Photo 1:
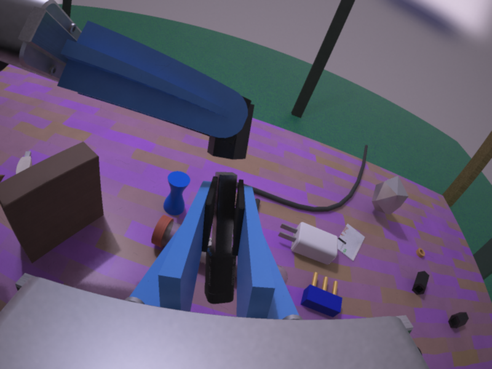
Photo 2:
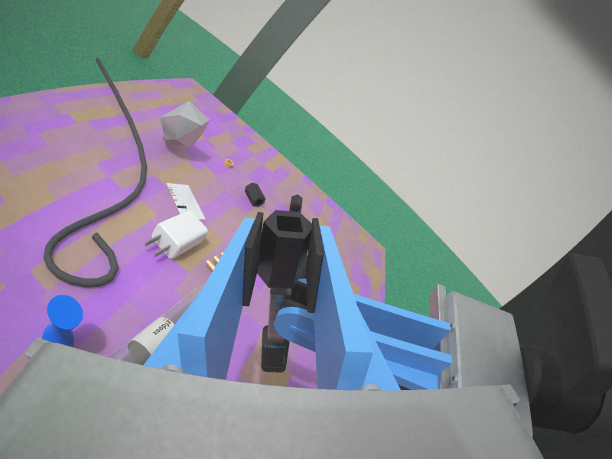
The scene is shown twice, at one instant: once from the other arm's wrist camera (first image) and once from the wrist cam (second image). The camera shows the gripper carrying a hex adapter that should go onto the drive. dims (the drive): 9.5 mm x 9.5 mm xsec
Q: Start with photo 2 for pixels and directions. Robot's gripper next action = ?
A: Swing the hex adapter's back end 5° to the left and 3° nearer to the camera, pivoting on its leading end. Turn it 5° clockwise, as seen from its back end. Shift the hex adapter 1.4 mm to the right. Then push it straight on.
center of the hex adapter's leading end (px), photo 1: [226, 155]
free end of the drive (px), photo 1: [226, 173]
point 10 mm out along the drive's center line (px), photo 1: [227, 154]
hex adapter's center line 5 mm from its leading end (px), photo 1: [227, 146]
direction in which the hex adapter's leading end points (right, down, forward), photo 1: [-0.16, 0.96, 0.24]
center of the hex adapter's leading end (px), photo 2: [278, 274]
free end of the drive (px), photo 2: [280, 286]
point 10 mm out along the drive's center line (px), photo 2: [282, 272]
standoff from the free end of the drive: 9.0 mm
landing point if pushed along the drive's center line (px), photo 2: [277, 287]
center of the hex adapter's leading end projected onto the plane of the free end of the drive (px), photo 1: [224, 172]

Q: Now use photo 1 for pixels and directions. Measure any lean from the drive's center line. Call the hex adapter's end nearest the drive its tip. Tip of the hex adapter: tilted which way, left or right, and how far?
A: 4° to the left

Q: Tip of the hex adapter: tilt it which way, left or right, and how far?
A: 4° to the right

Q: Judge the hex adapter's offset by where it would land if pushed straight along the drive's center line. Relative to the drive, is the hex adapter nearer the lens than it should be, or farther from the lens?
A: Farther

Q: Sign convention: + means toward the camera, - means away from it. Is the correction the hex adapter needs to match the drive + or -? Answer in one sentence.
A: The correction is +.
